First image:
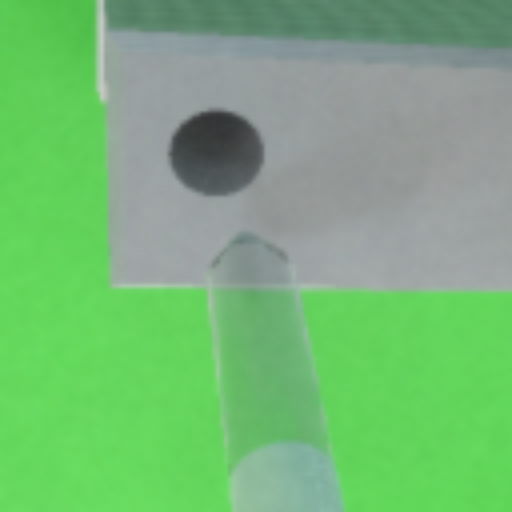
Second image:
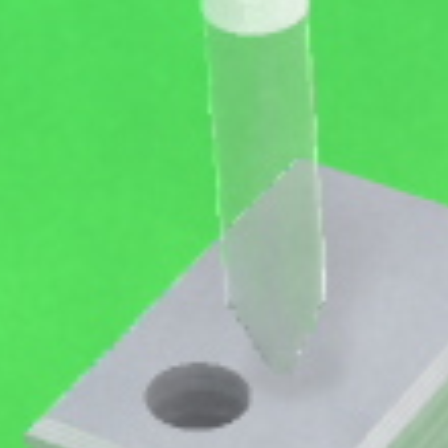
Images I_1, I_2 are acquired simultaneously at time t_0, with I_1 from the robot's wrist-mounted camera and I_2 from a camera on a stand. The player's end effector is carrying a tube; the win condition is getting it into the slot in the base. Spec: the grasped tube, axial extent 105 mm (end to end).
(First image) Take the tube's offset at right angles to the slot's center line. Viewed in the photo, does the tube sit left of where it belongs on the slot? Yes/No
No
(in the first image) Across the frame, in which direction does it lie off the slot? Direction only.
right
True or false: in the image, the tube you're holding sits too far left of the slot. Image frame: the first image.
False
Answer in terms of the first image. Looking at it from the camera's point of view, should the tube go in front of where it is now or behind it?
front
